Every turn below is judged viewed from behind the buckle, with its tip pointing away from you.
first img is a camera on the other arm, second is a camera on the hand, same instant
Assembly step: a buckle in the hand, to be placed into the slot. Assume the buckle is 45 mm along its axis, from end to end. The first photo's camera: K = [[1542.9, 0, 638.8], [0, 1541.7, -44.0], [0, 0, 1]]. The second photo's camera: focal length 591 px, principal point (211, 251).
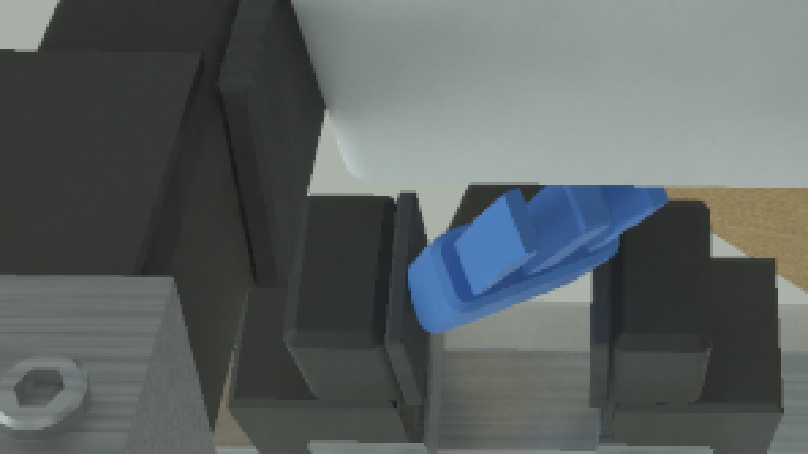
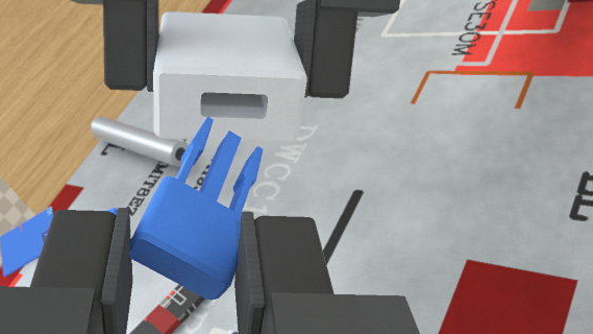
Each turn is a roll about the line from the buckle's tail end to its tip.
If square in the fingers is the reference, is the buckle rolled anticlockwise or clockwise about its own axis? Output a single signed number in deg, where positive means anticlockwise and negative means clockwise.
-23
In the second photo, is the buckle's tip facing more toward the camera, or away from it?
Away
